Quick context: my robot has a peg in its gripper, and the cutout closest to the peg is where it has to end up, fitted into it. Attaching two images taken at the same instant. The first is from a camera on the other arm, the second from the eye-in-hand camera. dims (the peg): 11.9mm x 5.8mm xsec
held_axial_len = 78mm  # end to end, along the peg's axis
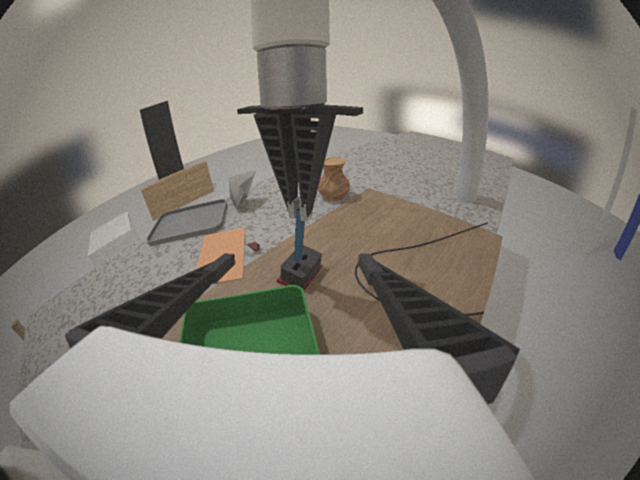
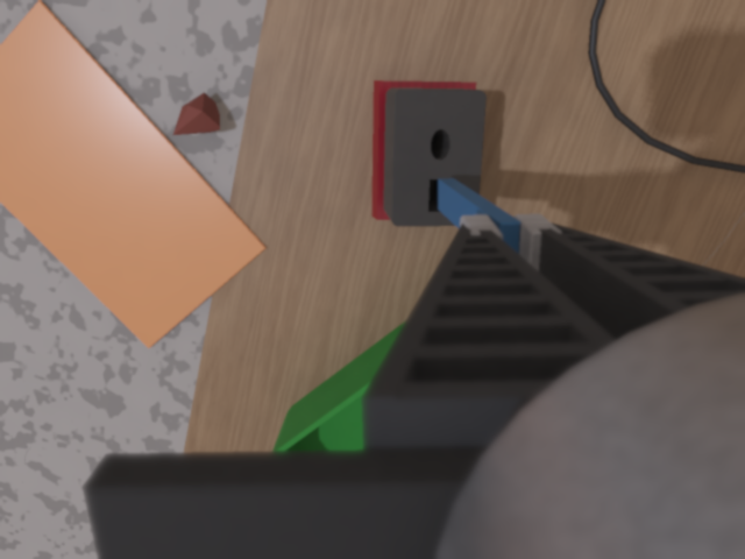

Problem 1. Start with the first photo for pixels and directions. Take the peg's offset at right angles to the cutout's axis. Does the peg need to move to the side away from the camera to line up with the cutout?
No
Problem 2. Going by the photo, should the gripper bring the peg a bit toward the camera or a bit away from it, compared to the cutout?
A bit toward the camera, 2.5 mm.
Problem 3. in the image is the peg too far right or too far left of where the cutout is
too far right
